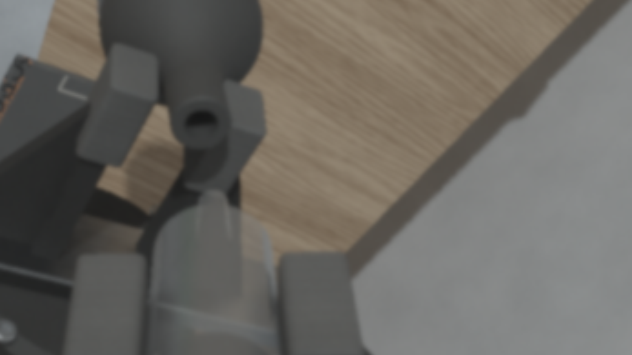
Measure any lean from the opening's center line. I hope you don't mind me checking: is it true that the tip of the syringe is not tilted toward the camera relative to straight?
Yes
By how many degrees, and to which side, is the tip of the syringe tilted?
6° to the right
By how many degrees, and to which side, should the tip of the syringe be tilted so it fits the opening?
6° to the left
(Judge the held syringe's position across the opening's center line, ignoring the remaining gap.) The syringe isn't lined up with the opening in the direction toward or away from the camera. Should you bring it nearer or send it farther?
Nearer
